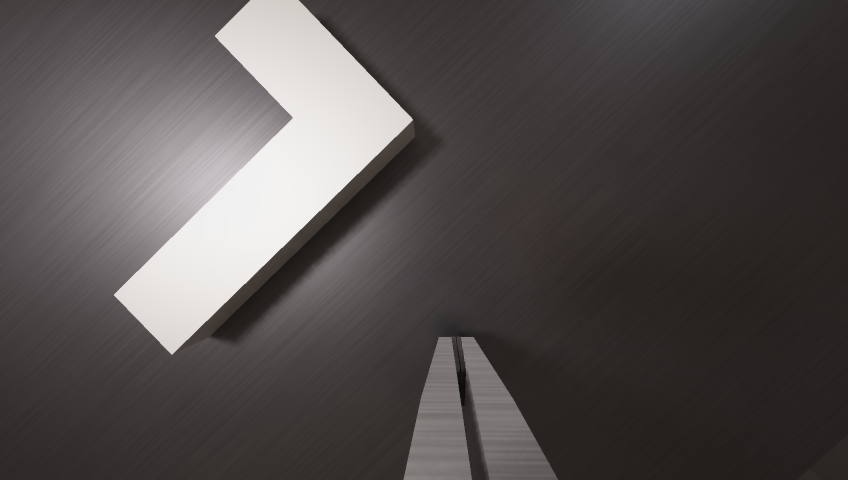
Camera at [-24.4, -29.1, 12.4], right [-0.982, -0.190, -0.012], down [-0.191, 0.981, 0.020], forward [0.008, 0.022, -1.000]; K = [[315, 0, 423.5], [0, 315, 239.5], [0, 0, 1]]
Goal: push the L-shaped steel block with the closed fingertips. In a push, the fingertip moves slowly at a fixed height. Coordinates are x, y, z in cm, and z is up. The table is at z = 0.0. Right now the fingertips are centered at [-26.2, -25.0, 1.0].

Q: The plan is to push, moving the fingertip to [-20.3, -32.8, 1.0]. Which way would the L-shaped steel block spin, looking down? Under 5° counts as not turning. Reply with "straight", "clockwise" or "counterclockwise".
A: counterclockwise

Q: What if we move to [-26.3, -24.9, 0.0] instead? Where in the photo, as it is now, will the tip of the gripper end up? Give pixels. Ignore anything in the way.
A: [454, 346]

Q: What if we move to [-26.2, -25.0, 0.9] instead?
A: [456, 352]

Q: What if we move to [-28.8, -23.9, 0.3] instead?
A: [513, 386]

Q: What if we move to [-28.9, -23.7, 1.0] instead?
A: [521, 401]
